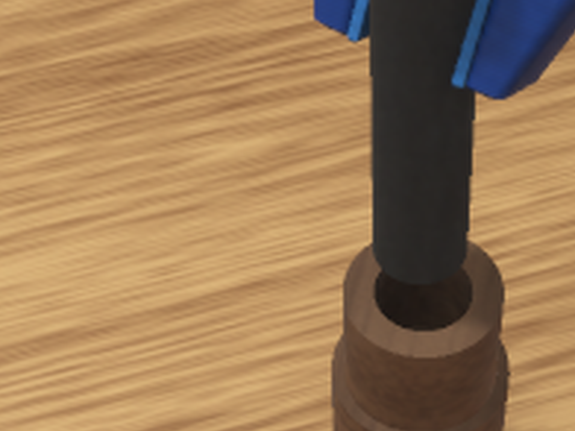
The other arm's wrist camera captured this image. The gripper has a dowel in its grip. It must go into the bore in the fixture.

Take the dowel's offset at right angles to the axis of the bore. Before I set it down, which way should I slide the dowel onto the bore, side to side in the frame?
Right

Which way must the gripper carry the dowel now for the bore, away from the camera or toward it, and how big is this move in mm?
Toward the camera, 2.4 mm.

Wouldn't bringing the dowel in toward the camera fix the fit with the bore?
Yes
